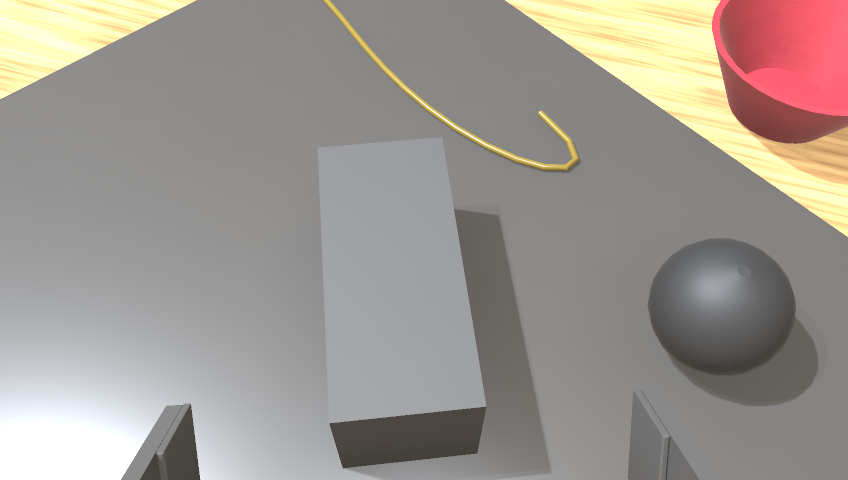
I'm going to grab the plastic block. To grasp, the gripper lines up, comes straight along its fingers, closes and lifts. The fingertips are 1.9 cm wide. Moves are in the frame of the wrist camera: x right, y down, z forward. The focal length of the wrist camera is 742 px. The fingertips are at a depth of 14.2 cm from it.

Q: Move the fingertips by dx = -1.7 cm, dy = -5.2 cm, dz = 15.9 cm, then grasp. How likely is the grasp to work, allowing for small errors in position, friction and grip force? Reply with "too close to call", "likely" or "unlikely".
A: likely

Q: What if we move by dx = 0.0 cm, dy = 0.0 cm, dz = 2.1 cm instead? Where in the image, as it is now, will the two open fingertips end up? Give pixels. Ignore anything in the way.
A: (225, 421) and (604, 409)

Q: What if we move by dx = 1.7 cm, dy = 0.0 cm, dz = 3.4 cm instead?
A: (312, 407) and (660, 396)

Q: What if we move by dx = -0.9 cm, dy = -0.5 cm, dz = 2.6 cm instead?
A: (190, 393) and (556, 382)

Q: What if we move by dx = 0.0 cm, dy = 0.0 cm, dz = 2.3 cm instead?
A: (230, 419) and (603, 407)
